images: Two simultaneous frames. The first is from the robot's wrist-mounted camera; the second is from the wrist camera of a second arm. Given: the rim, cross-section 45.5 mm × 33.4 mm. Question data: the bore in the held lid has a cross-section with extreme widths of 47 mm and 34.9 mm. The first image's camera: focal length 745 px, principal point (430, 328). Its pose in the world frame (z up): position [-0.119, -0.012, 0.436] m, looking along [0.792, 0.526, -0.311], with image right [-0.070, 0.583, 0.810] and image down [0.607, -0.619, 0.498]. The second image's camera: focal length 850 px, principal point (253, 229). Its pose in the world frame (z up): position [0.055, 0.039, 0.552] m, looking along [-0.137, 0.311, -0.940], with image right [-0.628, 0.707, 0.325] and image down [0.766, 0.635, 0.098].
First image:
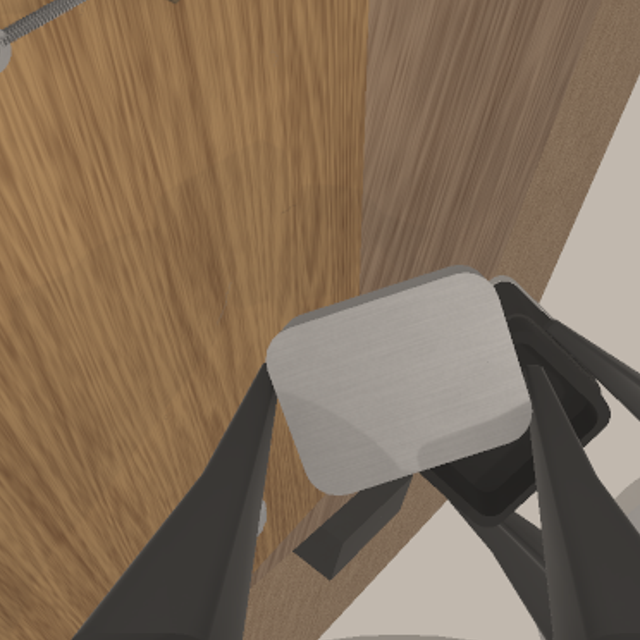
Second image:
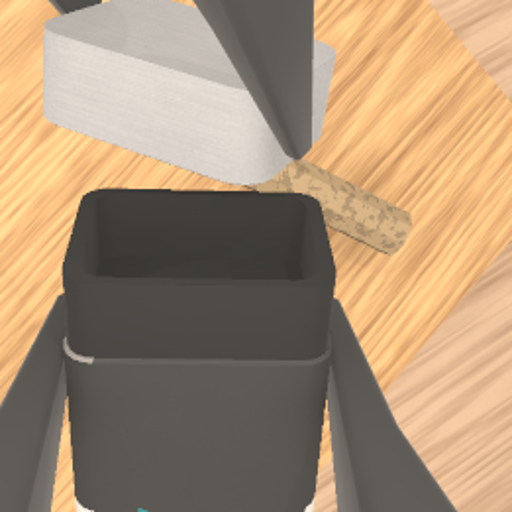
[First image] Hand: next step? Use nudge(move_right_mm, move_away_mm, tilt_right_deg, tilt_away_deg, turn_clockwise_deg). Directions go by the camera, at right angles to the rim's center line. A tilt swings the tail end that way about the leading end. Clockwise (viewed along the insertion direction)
nudge(24.6, 19.4, -3, 3, -28)
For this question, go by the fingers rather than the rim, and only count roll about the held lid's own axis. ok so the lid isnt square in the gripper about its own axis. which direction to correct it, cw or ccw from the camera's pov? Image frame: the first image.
cw
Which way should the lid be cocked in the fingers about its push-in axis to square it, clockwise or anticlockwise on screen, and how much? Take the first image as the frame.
clockwise, 19.0°
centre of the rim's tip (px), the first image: (505, 432)
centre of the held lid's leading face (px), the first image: (401, 367)
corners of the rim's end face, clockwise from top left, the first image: (393, 449), (523, 322), (619, 414), (488, 535)
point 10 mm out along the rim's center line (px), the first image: (508, 448)
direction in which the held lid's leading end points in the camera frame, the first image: [-0.03, -0.17, 0.98]
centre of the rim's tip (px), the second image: (201, 233)
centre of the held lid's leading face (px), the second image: (185, 123)
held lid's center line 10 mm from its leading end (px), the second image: (190, 76)
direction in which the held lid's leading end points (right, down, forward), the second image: [-0.13, 0.86, 0.49]
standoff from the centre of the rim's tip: 7.8 mm
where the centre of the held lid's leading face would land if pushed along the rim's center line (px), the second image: (185, 158)
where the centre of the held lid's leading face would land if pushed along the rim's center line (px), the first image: (403, 358)
